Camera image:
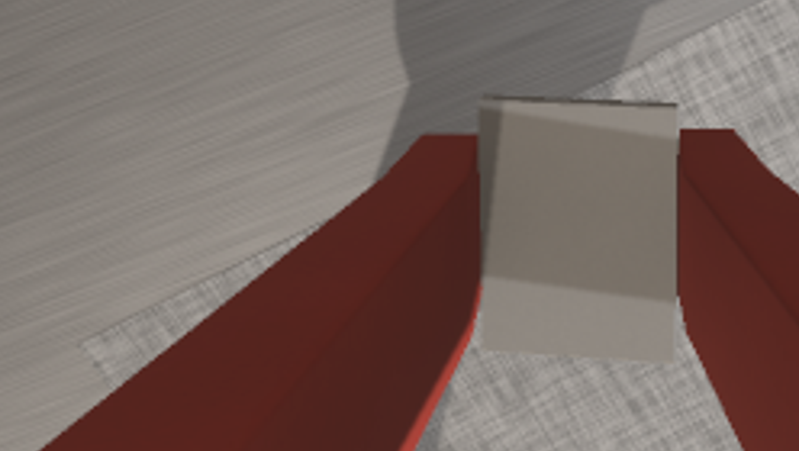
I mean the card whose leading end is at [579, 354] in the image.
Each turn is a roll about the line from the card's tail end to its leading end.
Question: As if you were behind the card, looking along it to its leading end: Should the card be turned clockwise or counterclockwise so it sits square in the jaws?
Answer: counterclockwise

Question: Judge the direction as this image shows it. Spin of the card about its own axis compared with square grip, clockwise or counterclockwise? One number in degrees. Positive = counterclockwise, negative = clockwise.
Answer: -10

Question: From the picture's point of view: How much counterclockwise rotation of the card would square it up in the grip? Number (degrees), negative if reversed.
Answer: 10

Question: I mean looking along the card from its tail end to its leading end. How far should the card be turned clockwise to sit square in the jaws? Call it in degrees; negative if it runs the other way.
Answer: -10
